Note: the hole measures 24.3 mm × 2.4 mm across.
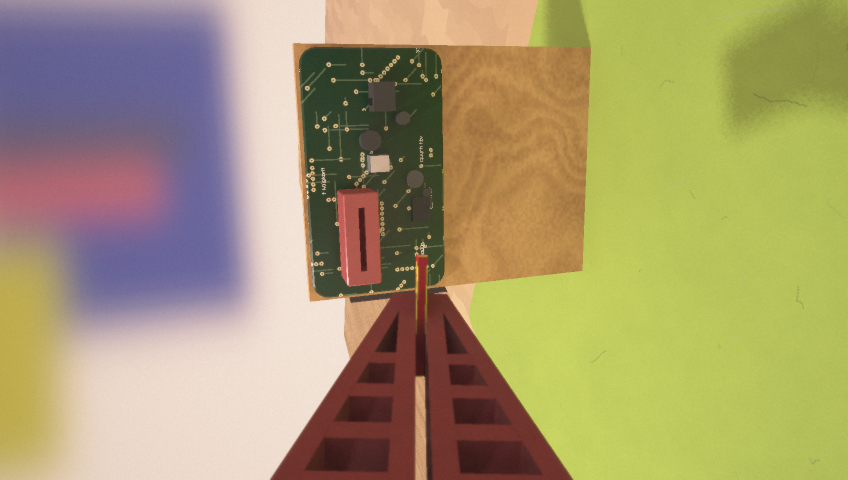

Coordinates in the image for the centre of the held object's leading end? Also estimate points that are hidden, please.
[418, 301]
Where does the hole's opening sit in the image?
[362, 239]
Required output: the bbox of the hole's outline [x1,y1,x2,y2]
[358, 207, 367, 271]
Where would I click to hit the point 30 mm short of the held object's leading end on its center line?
[420, 315]
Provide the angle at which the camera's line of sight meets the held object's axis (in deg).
5.2 degrees
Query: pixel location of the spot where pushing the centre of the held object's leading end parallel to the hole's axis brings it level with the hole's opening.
[360, 241]
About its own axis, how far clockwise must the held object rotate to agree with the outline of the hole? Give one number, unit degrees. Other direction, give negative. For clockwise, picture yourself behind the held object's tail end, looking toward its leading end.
-4.9
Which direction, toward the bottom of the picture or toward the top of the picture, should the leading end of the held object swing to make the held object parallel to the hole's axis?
up
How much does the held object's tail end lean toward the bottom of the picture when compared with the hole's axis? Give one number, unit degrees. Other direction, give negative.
-13.2
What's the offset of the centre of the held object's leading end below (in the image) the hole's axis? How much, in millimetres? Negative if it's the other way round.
0.6
